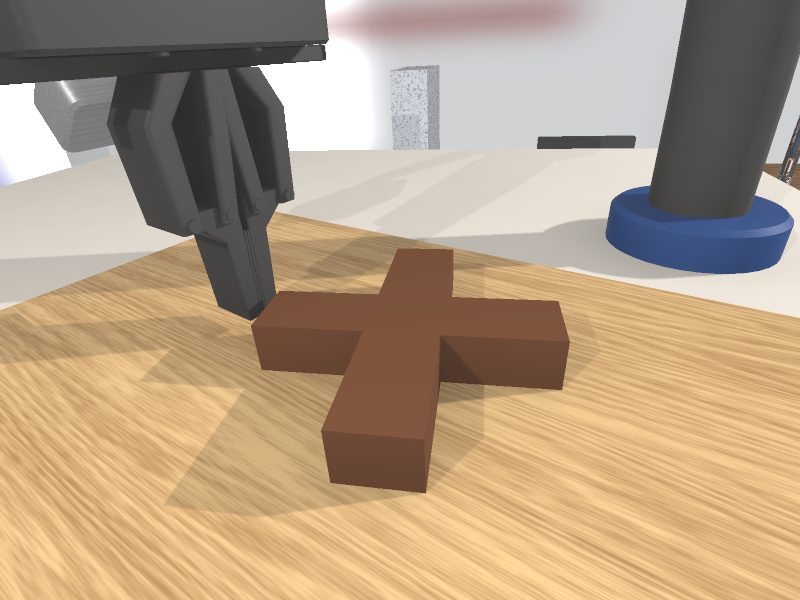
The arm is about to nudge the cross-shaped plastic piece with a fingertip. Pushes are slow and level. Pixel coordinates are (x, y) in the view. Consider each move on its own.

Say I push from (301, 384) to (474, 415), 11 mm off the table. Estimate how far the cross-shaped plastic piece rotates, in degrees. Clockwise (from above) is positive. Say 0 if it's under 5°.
-41

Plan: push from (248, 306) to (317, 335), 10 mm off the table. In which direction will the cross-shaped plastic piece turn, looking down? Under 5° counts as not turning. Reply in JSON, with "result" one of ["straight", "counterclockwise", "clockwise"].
{"result": "counterclockwise"}

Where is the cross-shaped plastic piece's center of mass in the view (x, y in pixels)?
(407, 335)

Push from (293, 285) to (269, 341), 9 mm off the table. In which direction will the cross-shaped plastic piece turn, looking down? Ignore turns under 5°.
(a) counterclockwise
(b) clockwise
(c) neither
a

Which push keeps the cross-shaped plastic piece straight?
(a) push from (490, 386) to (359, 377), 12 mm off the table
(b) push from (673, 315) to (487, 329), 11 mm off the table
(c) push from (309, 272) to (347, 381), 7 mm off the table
(b)

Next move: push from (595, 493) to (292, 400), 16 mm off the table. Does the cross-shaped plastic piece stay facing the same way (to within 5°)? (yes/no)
no
